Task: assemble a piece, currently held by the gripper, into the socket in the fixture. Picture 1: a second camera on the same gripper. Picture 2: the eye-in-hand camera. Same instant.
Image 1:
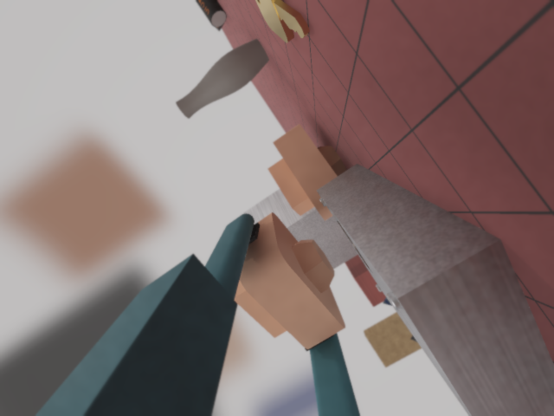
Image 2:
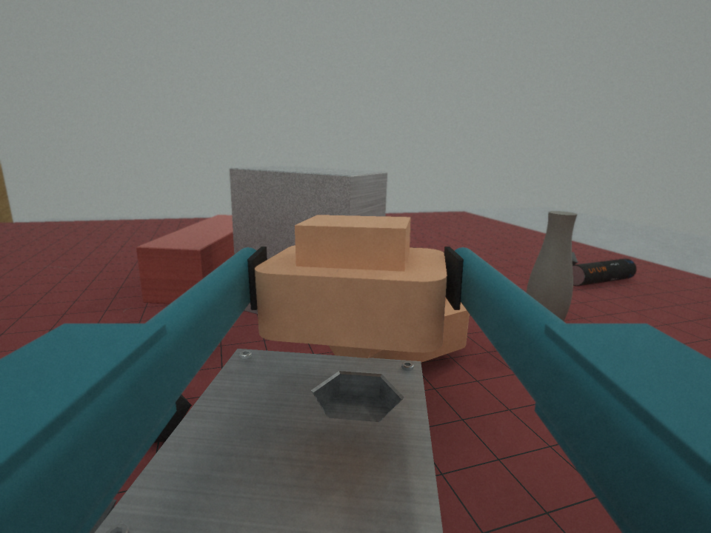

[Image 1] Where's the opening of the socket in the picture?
[353, 244]
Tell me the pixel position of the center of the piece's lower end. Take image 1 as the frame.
[323, 256]
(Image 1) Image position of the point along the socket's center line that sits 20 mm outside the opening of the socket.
[317, 267]
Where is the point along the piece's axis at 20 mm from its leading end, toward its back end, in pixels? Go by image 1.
[290, 277]
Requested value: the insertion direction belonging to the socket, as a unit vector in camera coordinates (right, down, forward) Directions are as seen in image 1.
[0.83, -0.55, -0.13]
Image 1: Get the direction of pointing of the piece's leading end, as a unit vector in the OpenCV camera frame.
[0.81, -0.56, -0.17]
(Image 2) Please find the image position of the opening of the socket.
[357, 393]
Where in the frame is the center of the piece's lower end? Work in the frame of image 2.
[356, 344]
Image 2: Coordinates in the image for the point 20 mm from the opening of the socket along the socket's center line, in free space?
[359, 341]
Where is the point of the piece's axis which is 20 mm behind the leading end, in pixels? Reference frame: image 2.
[356, 290]
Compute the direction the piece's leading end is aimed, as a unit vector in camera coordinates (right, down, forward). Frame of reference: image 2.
[0.00, 0.97, 0.25]
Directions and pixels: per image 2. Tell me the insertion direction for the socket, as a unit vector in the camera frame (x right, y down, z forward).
[-0.03, 0.96, 0.28]
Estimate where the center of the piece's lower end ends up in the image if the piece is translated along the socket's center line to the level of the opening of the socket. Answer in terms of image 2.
[355, 382]
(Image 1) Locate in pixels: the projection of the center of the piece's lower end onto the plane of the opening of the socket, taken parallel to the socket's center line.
[350, 240]
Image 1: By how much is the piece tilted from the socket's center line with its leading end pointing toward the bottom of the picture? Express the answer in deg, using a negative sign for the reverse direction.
-1
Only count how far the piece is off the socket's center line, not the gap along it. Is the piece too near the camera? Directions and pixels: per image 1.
No
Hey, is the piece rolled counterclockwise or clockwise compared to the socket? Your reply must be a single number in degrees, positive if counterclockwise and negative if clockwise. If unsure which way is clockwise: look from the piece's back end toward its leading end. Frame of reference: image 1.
-5
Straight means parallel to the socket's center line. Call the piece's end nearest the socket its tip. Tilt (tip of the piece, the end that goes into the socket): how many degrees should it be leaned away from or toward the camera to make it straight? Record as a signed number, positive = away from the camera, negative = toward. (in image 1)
2°
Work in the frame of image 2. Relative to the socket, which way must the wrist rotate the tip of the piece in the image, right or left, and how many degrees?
Left, 2 degrees
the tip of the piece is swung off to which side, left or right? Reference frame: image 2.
right
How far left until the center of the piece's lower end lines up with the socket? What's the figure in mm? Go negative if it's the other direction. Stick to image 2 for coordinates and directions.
-0.8
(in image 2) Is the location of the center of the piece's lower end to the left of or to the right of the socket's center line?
left
